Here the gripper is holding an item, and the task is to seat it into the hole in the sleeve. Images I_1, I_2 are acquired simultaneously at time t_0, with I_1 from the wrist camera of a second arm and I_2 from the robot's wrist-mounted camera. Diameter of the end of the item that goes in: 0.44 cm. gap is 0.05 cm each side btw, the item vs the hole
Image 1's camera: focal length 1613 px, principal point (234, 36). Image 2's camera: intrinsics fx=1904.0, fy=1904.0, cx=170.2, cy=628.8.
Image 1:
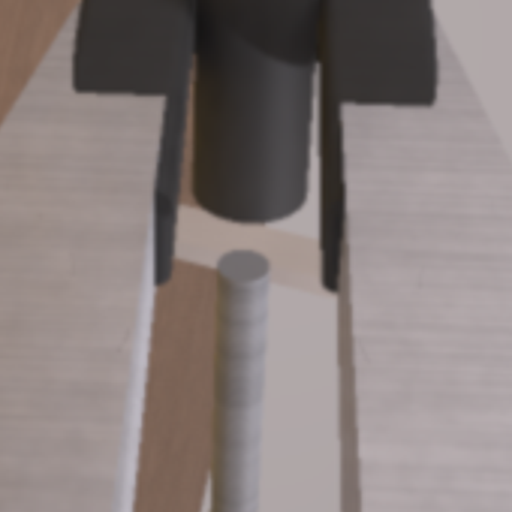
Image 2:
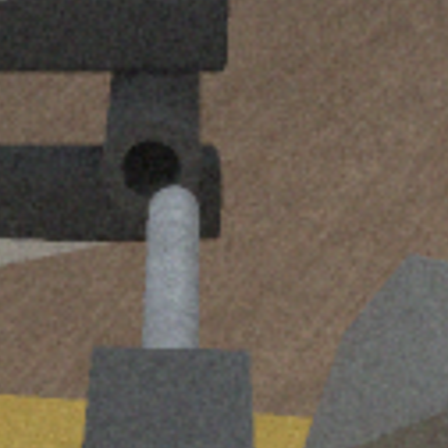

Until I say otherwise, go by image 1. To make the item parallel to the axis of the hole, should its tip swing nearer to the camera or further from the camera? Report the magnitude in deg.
0°
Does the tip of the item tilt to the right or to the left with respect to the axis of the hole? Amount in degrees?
0°
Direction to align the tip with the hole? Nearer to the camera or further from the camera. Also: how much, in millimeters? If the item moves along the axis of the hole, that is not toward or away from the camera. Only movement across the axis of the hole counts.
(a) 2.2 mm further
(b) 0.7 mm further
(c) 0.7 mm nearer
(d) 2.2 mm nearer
d
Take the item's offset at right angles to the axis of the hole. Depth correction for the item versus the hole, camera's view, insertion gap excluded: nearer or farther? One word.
nearer
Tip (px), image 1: (243, 265)
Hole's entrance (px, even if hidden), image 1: (249, 189)
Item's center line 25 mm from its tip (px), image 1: (235, 486)
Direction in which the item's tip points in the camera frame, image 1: [0.03, -0.87, -0.49]
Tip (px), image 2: (174, 210)
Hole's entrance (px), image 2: (151, 169)
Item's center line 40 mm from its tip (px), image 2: (169, 429)
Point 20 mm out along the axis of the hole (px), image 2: (146, 257)
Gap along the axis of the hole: 9.2 mm
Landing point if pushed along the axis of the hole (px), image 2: (174, 172)
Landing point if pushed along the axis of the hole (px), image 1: (247, 174)
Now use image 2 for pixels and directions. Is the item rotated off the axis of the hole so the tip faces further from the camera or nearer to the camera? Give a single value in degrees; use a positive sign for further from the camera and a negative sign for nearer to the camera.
0
